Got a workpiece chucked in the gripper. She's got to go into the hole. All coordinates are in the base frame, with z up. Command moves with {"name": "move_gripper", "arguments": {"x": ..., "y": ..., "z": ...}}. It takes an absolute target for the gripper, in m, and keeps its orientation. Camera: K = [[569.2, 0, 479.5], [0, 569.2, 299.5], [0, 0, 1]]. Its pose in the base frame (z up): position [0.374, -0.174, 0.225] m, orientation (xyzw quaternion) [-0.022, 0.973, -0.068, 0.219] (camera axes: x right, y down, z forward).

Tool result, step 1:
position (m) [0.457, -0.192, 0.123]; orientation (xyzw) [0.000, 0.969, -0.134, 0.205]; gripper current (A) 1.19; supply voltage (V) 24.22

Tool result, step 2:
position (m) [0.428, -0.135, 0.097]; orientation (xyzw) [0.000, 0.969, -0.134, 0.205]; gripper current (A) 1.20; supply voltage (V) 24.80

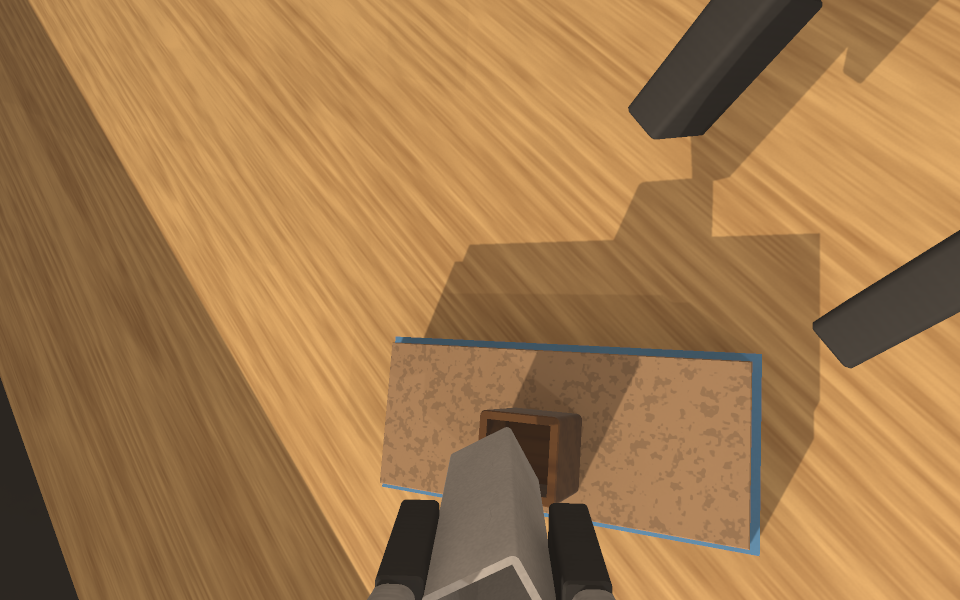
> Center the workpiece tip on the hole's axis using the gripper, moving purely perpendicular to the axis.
{"name": "move_gripper", "arguments": {"x": 0.428, "y": -0.137, "z": 0.097}}

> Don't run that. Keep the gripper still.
{"name": "move_gripper", "arguments": {"x": 0.428, "y": -0.135, "z": 0.097}}

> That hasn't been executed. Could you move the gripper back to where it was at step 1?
{"name": "move_gripper", "arguments": {"x": 0.457, "y": -0.192, "z": 0.123}}
